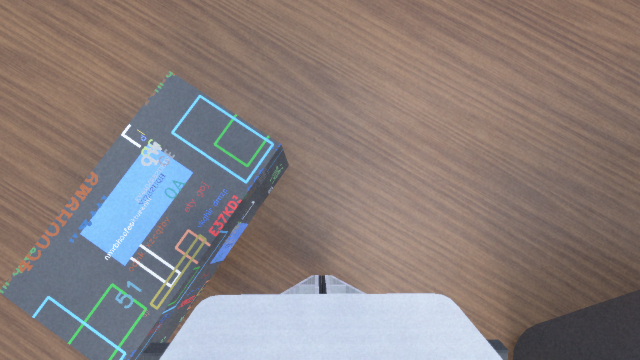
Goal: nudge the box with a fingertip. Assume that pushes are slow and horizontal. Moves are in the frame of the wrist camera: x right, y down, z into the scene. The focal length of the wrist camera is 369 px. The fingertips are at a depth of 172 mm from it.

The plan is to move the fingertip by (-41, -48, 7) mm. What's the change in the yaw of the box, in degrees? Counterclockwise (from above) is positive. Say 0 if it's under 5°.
28

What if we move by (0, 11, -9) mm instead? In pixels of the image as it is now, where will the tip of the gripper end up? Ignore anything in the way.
(321, 311)

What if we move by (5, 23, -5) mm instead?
(332, 335)

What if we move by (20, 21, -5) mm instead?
(365, 331)
